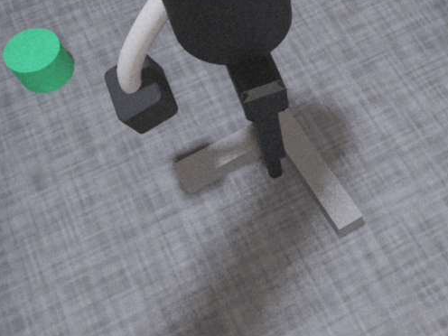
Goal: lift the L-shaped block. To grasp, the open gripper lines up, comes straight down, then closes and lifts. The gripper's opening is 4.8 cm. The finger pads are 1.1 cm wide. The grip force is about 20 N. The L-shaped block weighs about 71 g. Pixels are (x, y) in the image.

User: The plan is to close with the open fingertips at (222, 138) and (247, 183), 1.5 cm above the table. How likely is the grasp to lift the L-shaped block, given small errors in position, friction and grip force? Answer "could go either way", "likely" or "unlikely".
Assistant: could go either way
